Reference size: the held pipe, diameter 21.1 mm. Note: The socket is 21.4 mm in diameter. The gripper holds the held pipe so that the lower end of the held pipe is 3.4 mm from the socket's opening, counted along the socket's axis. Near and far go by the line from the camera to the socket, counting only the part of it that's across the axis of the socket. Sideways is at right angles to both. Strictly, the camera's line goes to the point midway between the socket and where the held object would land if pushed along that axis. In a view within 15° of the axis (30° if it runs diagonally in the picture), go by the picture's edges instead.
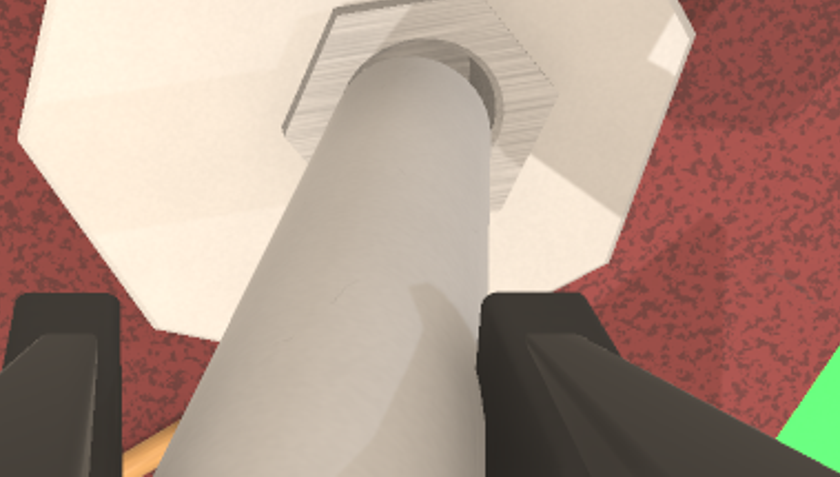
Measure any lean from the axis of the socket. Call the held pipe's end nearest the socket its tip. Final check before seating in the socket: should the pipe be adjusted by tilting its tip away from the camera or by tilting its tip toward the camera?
It should be adjusted by tilting its tip 15° toward the camera.
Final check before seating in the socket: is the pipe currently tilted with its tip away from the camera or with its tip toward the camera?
It is tilted with its tip 15° away from the camera.
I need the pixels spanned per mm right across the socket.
7.2
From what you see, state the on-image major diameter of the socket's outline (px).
154 px
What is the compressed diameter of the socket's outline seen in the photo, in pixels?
137 px
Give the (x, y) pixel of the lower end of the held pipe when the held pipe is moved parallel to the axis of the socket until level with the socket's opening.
(406,120)
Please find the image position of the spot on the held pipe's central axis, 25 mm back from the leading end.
(397,189)
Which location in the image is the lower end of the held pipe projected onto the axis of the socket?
(426,126)
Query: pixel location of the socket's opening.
(420,115)
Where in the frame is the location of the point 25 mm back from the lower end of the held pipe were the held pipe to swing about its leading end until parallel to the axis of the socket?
(454,223)
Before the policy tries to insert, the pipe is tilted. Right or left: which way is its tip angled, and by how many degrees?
Right, 10 degrees
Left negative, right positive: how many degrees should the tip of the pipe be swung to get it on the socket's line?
-10°
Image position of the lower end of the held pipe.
(411,131)
